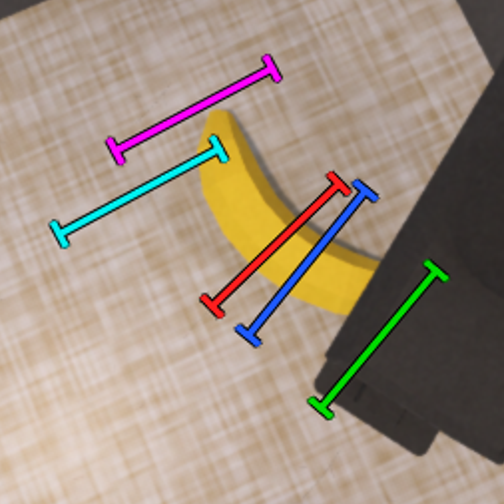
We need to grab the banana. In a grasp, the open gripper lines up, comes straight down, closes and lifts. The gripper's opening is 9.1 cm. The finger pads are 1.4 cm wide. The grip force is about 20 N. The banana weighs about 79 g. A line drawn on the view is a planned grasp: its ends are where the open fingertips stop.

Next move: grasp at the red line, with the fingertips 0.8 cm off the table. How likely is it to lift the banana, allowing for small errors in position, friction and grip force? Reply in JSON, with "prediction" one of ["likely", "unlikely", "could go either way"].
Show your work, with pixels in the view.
Open fingertips: [212, 306] and [338, 183]
Way in: clear.
The fingers overlap it by 2.1 cm from their tips.
Width at the pads: 3.4 cm
Once gripped, the pads press on it about 5° from head-on.
Weight: about 79 g
Center of mass: [286, 233], 0.8 cm horizontally from the middle of where it's gripped
The pads can hold that.
Answer: {"prediction": "likely"}
